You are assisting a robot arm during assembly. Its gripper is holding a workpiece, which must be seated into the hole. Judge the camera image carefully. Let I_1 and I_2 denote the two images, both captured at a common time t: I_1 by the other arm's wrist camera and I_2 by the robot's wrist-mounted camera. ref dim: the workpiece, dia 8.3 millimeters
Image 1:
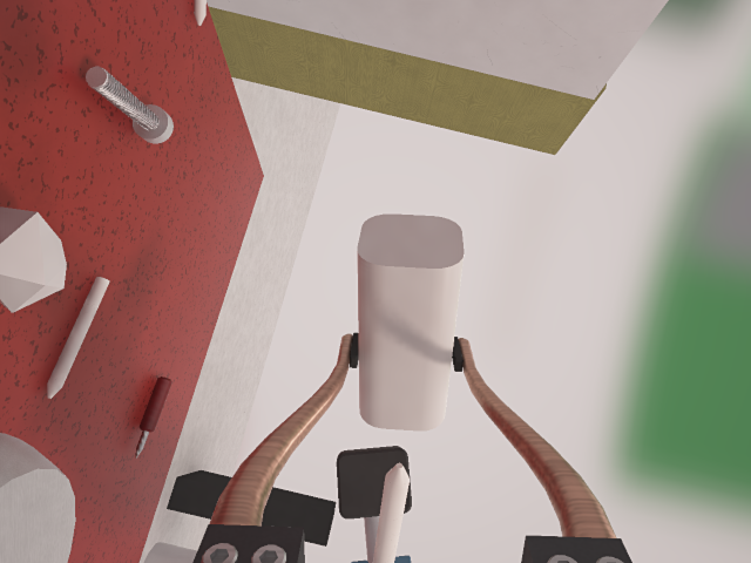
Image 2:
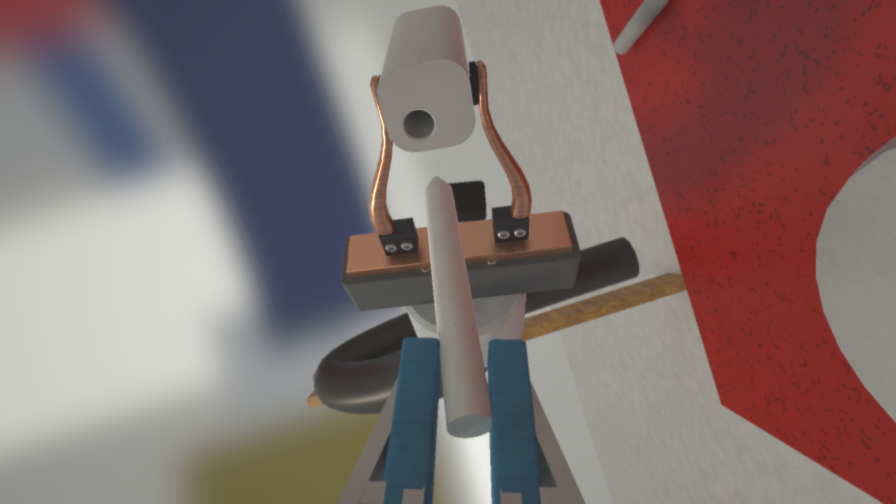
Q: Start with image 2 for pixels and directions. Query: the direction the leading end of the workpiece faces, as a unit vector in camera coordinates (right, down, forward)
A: [-0.09, -0.66, 0.74]
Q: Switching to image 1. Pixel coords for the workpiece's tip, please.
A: [399, 465]
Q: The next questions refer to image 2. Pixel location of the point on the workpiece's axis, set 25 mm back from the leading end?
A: [443, 230]
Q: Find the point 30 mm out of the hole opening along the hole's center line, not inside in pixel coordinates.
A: [416, 176]
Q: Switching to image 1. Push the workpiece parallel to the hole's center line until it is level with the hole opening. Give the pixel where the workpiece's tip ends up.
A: [401, 431]
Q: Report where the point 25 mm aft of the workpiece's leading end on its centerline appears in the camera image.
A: [392, 510]
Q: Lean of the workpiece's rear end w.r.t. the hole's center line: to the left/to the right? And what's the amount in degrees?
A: 4° left
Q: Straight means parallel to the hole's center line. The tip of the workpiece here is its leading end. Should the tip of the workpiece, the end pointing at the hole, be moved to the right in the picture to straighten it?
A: No
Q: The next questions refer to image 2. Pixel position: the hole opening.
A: [419, 125]
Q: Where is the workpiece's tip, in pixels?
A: [436, 178]
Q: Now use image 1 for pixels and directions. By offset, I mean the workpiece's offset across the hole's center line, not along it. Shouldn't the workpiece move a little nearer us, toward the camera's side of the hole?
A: No
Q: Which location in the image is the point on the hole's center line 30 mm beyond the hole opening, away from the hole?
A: [409, 465]
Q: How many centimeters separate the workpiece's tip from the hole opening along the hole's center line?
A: 1.68 cm
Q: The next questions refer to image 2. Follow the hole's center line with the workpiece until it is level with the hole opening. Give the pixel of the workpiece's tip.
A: [436, 151]
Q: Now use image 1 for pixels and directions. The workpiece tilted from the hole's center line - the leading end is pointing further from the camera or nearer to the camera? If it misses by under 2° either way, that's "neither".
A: neither
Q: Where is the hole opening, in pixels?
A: [413, 408]
